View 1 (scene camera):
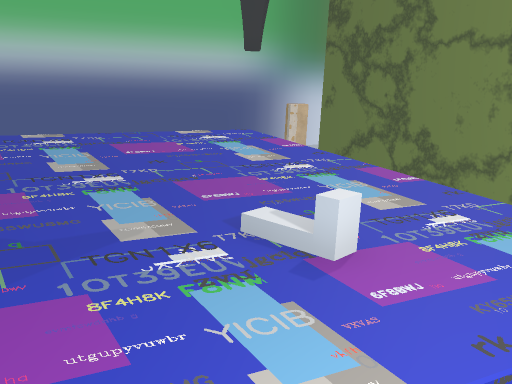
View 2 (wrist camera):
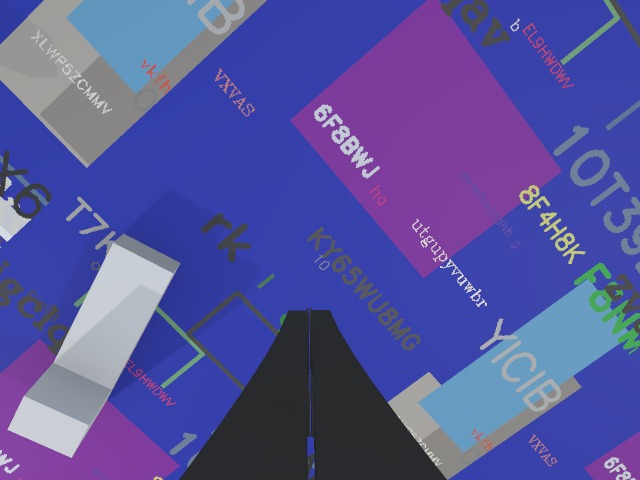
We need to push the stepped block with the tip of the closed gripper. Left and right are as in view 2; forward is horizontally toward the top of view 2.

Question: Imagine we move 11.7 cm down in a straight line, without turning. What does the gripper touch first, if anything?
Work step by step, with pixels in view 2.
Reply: Path of the gripper's tip: (309, 333) to (307, 223)
Height above the table: 16.1 cm to 4.4 cm
Nothing is in the way.
Answer: Nothing
